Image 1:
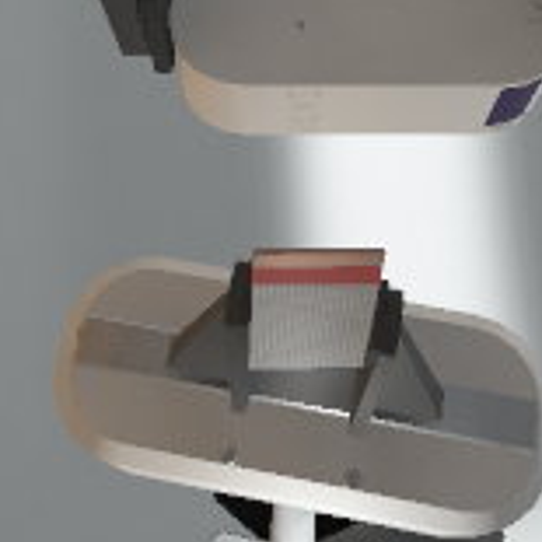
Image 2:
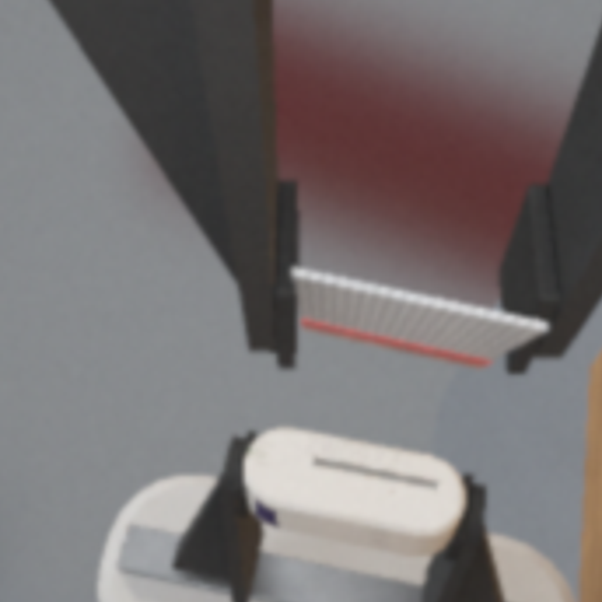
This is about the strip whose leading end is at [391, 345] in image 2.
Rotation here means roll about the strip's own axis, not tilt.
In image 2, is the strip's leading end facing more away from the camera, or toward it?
Away

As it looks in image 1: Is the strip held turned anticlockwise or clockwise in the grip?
Anticlockwise

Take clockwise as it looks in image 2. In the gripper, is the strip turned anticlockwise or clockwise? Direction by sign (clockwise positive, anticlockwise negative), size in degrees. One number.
+12

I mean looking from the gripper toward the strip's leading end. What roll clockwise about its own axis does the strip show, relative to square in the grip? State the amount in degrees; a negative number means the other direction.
+12
